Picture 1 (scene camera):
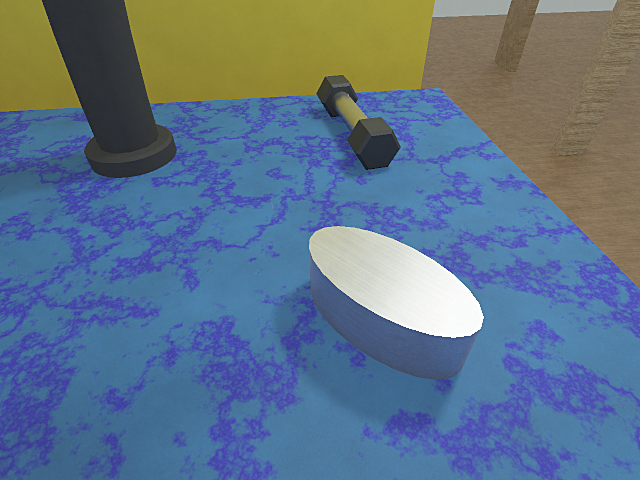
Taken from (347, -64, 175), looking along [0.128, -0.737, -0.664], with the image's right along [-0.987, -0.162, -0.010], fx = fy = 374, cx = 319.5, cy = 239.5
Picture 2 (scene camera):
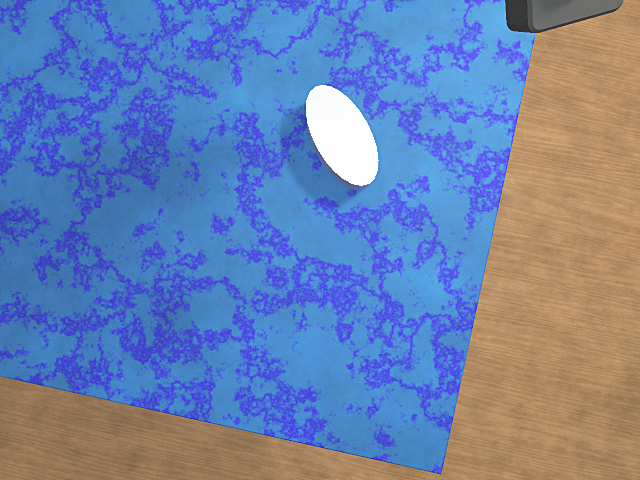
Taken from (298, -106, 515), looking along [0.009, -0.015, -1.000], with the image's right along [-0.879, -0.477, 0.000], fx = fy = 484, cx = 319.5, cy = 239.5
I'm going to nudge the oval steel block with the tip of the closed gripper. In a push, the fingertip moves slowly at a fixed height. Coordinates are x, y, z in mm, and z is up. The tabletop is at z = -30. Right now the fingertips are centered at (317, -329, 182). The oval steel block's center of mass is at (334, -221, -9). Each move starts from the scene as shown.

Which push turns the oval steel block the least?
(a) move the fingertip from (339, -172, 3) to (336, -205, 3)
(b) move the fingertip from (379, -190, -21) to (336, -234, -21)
(a)

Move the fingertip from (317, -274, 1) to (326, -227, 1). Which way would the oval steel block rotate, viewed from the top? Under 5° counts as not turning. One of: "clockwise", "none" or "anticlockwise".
clockwise

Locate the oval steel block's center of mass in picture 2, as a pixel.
(341, 139)

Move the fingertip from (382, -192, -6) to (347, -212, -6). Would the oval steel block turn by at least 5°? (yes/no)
no

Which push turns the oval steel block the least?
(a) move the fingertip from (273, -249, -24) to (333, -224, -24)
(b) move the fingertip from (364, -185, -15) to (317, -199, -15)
(a)
